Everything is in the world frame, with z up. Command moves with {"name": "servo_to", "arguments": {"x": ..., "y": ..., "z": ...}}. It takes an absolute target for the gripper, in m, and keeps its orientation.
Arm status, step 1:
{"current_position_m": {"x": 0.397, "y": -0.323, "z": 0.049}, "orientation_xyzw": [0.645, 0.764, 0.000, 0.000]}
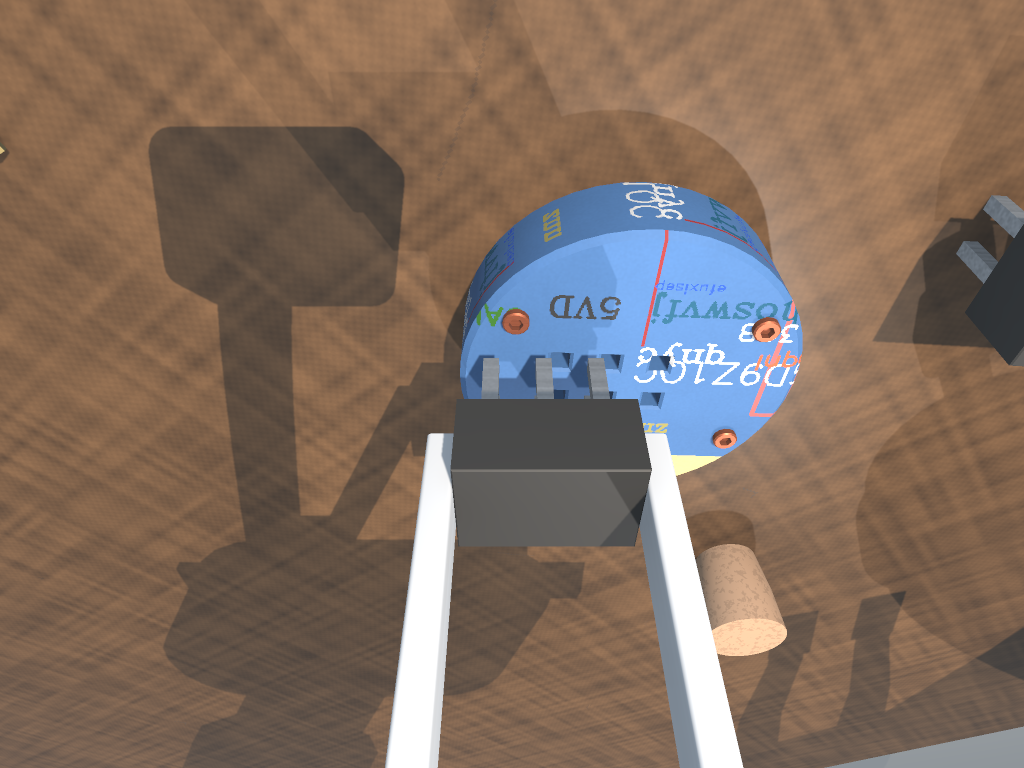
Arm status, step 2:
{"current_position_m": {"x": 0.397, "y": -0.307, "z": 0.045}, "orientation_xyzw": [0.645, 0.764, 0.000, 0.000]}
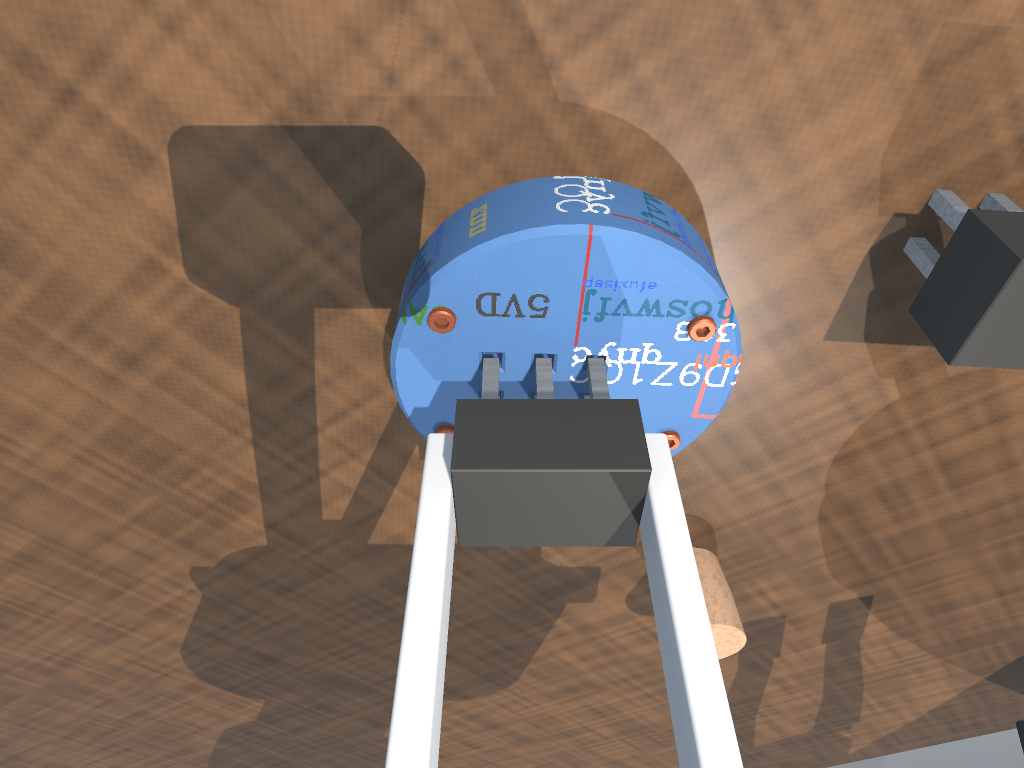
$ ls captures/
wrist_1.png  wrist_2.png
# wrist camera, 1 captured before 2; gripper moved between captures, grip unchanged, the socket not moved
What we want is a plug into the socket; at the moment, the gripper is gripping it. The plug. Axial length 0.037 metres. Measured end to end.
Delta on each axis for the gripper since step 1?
{"x": 0.000, "y": 0.016, "z": -0.004}
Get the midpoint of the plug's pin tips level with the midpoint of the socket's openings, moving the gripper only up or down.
{"name": "servo_to", "arguments": {"x": 0.397, "y": -0.307, "z": 0.045}}
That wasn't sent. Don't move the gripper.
{"name": "servo_to", "arguments": {"x": 0.397, "y": -0.307, "z": 0.045}}
